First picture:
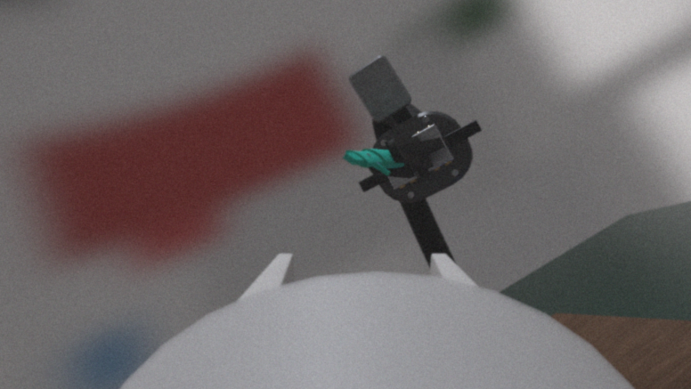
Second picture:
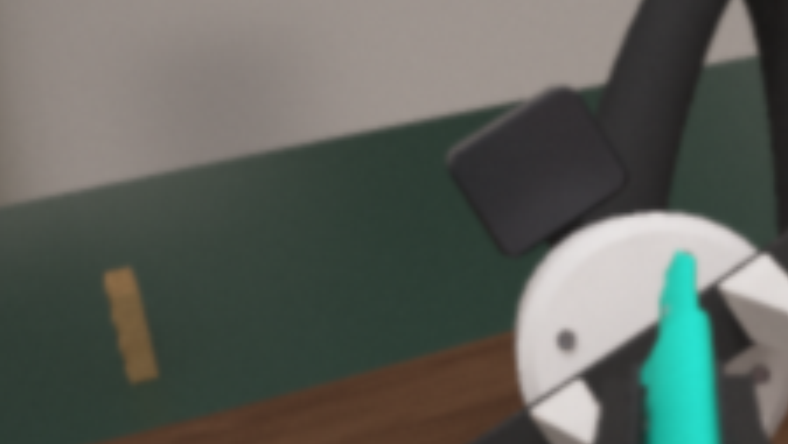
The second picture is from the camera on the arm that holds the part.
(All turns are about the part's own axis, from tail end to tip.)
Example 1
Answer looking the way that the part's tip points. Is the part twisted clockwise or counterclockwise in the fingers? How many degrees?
29 degrees clockwise
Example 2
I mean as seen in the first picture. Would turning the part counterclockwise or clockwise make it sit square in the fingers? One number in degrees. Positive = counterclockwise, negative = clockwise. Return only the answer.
-29
